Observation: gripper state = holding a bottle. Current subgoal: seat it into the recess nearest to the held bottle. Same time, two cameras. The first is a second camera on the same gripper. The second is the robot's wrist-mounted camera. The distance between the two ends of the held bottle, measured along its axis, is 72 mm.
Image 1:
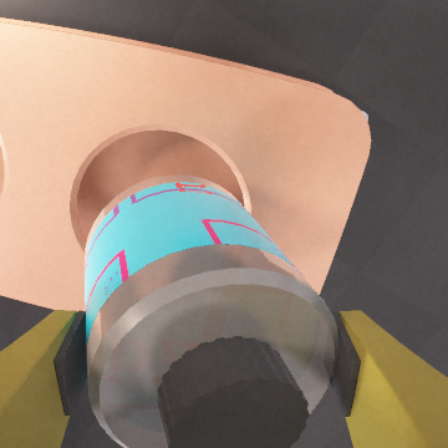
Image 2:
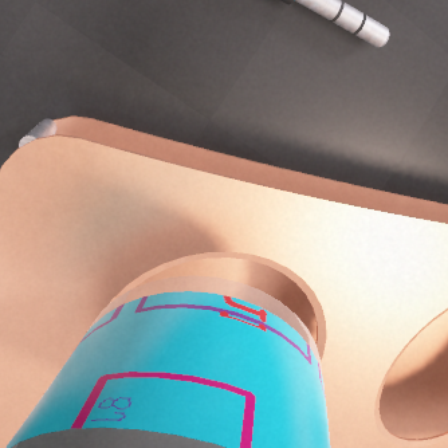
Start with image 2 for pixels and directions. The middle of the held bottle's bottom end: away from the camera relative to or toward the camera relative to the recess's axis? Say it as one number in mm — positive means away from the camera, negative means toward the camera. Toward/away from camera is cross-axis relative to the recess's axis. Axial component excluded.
-8
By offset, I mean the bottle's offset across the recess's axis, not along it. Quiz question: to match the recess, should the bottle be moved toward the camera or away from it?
Away from it
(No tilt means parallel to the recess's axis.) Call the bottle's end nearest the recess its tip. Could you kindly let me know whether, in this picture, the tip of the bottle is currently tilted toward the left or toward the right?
The tip is tilted toward the right.
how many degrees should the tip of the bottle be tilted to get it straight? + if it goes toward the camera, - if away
+4°
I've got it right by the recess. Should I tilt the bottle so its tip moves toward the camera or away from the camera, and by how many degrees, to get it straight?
Tip toward the camera, 4°
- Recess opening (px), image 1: [158, 215]
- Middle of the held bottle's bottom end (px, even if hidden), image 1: [171, 255]
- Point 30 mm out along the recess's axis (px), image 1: [147, 257]
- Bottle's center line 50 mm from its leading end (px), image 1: [211, 359]
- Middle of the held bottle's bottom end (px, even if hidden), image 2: [199, 373]
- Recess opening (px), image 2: [211, 356]
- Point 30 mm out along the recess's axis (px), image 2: [230, 436]
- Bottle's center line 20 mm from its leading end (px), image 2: [184, 432]
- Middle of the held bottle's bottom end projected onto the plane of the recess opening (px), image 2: [192, 336]
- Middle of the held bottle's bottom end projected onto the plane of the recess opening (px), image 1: [175, 234]
